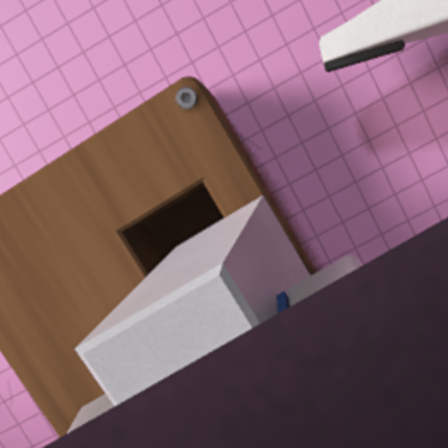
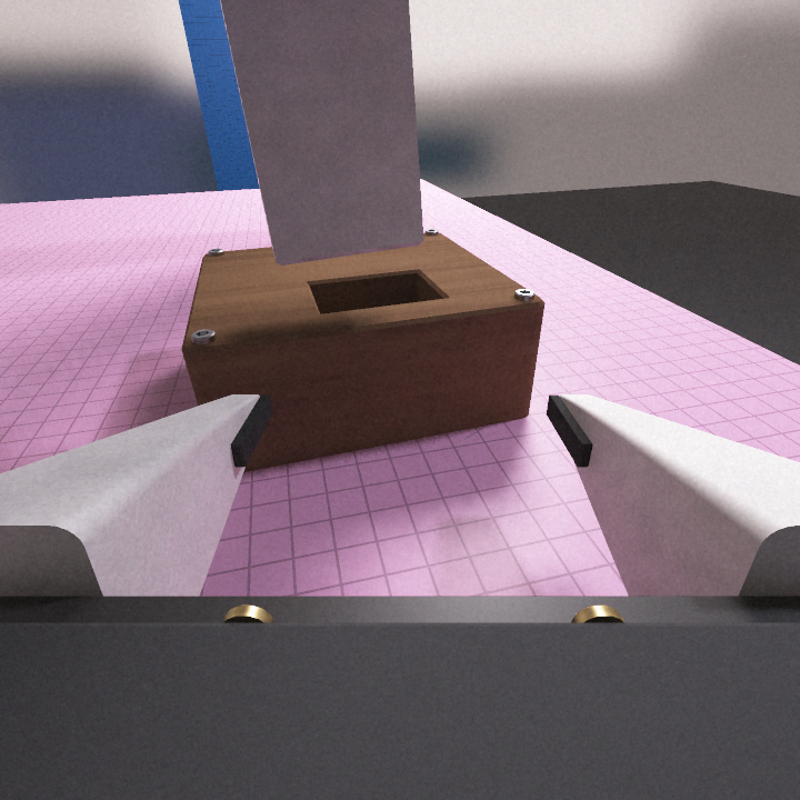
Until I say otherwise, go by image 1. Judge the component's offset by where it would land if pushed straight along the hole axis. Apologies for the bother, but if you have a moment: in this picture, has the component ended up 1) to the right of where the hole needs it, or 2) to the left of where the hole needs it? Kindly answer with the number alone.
1

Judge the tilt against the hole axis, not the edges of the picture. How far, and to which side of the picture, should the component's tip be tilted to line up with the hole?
2.6° to the left

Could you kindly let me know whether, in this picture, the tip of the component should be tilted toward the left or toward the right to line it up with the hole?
The tip should be tilted toward the left.

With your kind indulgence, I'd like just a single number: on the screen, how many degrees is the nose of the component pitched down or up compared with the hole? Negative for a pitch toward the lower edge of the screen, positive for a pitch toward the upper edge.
+4.6°

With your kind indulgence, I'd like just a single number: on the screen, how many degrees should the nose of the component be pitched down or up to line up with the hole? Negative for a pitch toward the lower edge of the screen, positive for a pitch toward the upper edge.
-4.6°

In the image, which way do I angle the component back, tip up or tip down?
Tip down

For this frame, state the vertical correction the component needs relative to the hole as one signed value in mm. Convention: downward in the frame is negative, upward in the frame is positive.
+1.8 mm

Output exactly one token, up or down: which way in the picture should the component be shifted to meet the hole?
up

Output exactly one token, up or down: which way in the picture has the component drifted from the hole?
down
